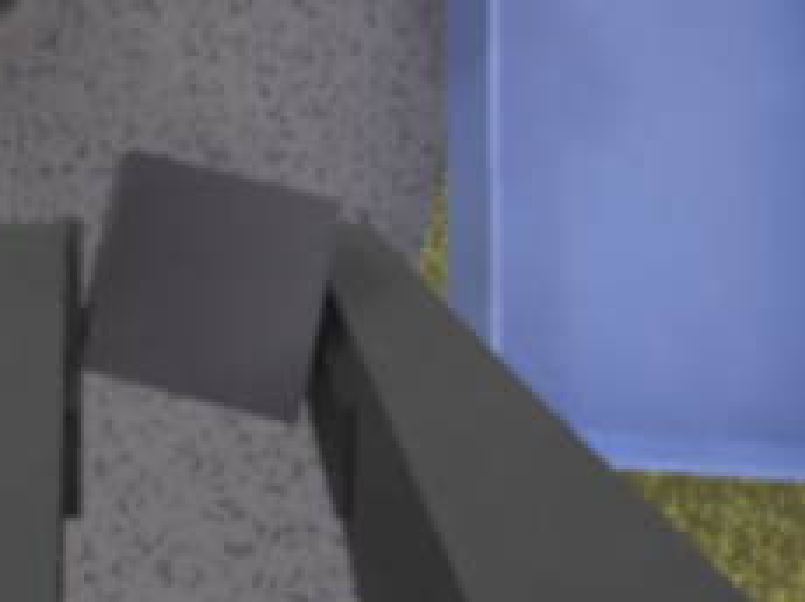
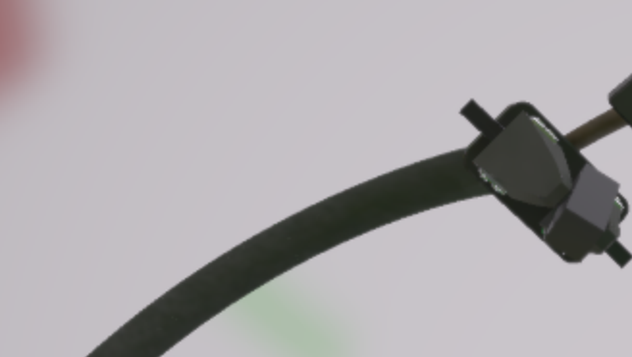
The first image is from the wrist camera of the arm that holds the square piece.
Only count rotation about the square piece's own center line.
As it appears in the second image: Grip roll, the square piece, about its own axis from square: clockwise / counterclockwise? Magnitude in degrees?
counterclockwise, 14°
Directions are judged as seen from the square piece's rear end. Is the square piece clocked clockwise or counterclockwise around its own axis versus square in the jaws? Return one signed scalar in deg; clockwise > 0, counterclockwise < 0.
+14
